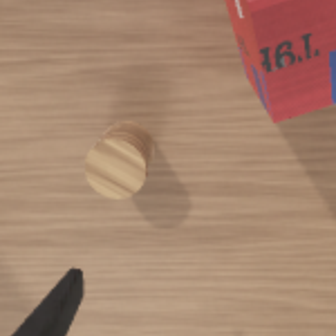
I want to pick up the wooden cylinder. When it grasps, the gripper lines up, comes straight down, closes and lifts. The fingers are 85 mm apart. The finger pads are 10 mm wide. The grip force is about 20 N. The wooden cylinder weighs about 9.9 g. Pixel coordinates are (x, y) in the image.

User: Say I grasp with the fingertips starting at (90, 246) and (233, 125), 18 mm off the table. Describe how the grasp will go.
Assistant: The fingers miss it, and close on air.
